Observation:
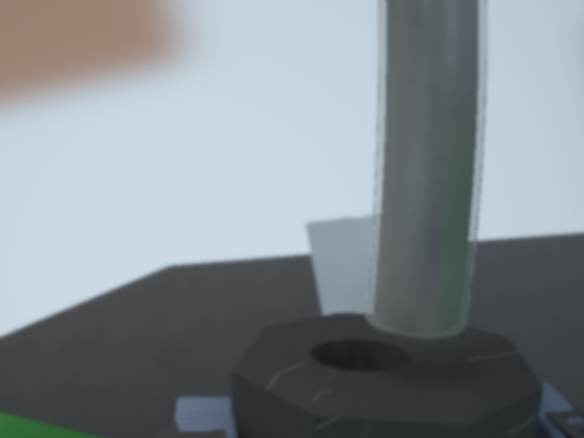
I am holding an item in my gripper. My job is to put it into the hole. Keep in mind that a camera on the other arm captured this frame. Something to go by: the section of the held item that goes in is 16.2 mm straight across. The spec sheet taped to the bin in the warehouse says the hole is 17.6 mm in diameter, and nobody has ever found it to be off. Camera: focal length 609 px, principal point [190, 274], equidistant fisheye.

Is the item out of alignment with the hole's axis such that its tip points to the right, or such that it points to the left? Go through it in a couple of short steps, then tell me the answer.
Tip at [415, 324]
30 mm back along its center line: [430, 130]
If it were straight, that would be at [422, 129]
The difference has a component of 7.6 px to the right
At about 6.59 px/mm, that's 7.6 / 6.59 = 1.2 mm
Its tail end leans asin(1.2 / 30) = 2° that way, so its tip points to the left
Final answer: Left

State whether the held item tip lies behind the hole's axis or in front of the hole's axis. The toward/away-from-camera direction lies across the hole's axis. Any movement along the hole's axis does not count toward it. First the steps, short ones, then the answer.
Tip at [415, 324], hole at [360, 354]
Gap along the axis ≈ 7.7 mm
Pushed straight in, it lands at [411, 370]
Its miss has a component of 13.1 px toward the viewer
Scale that way ≈ 1.94 px/mm
Offset = 13.1 / 1.94 = 6.8 mm
Final answer: In front

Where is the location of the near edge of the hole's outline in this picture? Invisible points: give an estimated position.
[356, 371]

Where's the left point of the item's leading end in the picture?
[370, 320]

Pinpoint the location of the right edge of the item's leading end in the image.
[459, 328]

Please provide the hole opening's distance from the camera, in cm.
10.6 cm

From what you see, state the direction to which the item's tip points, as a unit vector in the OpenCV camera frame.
[0.01, 0.96, 0.29]

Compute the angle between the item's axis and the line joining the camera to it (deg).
70
